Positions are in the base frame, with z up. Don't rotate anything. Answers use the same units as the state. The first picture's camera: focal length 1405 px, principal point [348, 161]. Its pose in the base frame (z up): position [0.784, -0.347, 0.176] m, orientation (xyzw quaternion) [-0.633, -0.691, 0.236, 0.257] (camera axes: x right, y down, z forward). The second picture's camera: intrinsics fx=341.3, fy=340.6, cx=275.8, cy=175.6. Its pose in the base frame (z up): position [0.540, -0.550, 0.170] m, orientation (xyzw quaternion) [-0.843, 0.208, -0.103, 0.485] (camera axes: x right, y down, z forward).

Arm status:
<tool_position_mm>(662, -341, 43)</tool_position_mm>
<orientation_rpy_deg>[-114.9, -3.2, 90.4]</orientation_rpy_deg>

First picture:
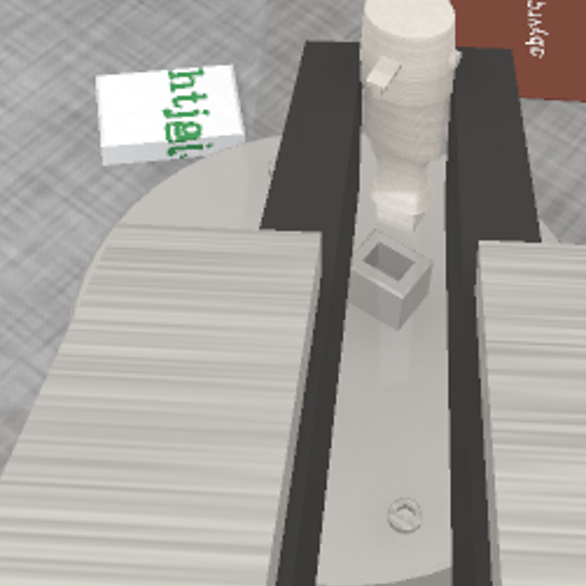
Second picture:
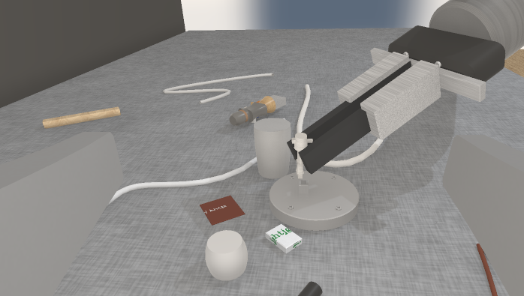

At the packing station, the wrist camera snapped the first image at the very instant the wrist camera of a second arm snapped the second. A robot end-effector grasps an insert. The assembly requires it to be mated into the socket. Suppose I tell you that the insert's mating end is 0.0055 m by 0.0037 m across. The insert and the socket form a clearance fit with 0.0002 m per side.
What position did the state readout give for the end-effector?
(662, -341, 43)
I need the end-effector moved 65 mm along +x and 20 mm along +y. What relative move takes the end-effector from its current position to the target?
(65, 20, 0)
